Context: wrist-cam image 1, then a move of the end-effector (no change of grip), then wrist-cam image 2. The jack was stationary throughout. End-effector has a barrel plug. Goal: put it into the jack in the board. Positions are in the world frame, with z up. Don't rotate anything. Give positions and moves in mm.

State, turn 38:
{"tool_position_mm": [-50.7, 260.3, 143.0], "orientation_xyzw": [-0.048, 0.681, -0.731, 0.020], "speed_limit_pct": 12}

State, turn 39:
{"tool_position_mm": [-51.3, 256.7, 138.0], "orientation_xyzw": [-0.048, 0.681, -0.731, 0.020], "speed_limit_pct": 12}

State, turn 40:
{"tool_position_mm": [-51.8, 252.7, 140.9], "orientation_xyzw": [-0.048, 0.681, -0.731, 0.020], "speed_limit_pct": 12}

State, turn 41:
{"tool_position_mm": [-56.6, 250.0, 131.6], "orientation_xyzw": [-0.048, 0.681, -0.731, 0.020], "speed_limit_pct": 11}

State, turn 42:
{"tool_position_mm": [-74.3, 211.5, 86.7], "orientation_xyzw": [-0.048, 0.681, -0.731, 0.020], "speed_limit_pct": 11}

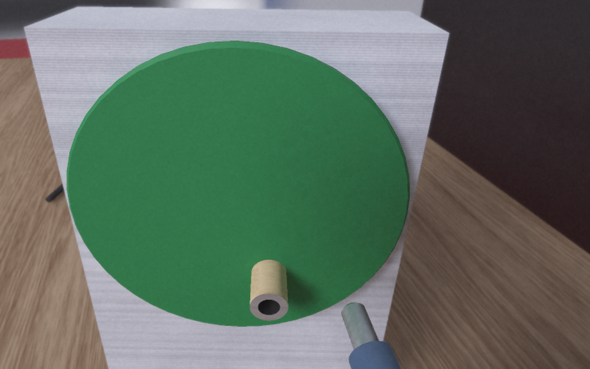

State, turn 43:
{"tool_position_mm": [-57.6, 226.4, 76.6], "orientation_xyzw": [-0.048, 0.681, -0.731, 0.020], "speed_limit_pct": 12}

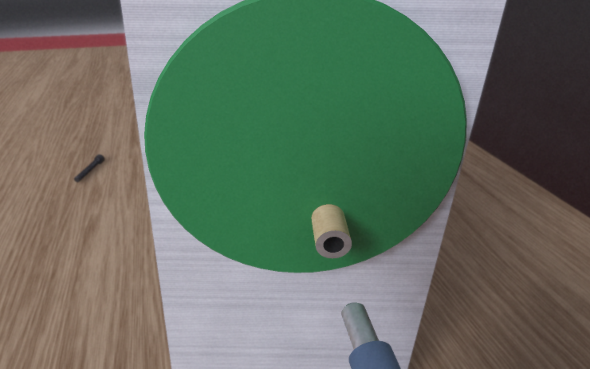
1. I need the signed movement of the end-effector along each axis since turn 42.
[16.7, 14.9, -10.1]

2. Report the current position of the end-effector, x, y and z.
[-57.6, 226.4, 76.6]
